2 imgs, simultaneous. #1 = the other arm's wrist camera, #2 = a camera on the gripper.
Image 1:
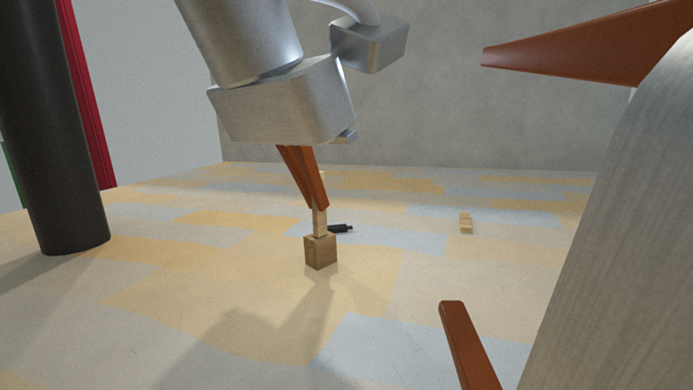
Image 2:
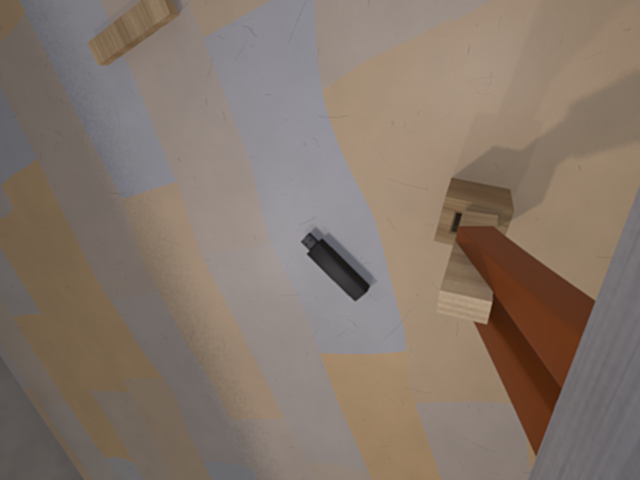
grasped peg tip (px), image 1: (320, 234)
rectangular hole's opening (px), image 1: (319, 235)
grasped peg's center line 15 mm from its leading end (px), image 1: (319, 219)
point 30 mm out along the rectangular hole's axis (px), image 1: (317, 205)
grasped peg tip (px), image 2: (478, 221)
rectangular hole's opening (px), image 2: (471, 226)
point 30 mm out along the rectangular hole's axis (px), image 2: (468, 260)
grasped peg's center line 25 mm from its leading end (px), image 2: (473, 248)
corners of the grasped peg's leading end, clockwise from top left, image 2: (463, 210), (497, 215), (494, 231), (460, 226)
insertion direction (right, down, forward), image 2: [0.37, -0.39, 0.84]
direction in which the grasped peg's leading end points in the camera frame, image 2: [0.41, -0.40, 0.82]
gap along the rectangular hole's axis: 2.0 mm
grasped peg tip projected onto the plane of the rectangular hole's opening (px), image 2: (478, 219)
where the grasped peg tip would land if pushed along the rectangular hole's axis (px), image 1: (320, 236)

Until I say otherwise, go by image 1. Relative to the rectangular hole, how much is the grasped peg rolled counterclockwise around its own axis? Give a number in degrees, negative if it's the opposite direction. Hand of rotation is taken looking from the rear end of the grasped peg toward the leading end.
6

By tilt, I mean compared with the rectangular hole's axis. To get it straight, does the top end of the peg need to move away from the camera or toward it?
Toward

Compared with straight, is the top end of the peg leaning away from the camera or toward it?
Away

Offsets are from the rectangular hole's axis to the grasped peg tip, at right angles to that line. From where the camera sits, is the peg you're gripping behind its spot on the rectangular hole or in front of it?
In front

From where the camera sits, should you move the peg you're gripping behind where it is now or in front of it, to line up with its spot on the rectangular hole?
Behind

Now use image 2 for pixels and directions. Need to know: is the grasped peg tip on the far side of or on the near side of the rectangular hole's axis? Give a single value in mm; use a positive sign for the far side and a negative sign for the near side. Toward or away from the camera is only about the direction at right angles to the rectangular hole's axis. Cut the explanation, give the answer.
-3.3

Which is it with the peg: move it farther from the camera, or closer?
Move it farther from the camera, 3.3 mm.
